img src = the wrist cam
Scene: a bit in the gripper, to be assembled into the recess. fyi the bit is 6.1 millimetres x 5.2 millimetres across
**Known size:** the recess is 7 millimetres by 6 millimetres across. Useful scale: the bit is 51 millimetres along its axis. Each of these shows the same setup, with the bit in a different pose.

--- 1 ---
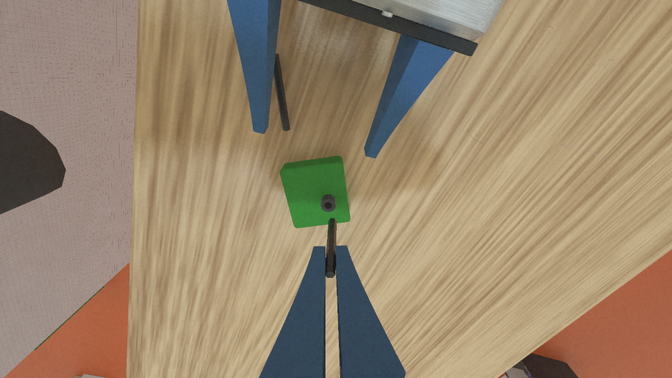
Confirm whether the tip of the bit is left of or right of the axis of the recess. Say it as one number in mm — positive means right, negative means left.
3.5
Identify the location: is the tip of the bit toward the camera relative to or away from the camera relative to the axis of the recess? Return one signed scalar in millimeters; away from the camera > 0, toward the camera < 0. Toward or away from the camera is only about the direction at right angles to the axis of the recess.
2.9
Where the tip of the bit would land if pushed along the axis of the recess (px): (332, 208)
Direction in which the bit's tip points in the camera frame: [0.01, -0.45, 0.89]

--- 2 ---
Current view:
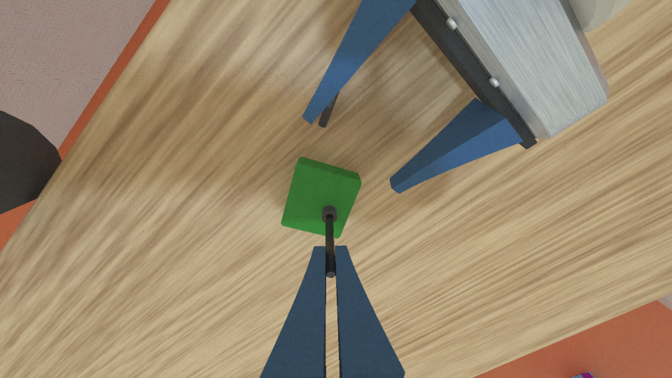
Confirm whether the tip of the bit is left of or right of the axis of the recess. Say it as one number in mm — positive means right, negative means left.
0.0
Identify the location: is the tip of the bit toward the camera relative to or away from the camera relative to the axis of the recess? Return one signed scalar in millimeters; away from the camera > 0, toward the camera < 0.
0.0
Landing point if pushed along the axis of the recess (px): (329, 217)
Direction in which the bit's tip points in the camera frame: [-0.04, -0.44, 0.90]

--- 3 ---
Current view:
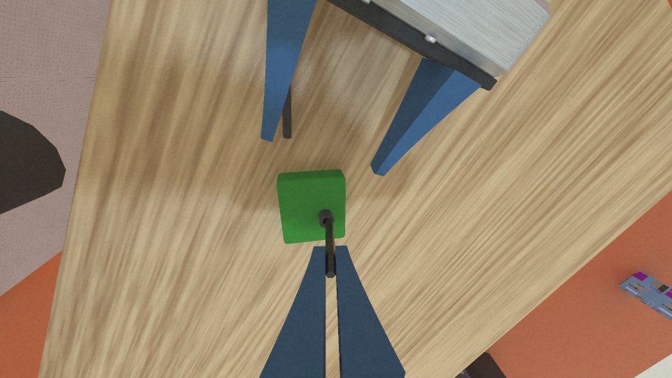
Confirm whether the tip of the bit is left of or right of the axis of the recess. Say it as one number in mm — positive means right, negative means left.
2.1
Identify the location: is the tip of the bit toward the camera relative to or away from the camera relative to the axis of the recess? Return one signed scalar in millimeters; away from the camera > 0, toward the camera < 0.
-1.8
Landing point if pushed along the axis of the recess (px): (329, 218)
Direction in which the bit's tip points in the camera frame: [-0.04, -0.44, 0.90]
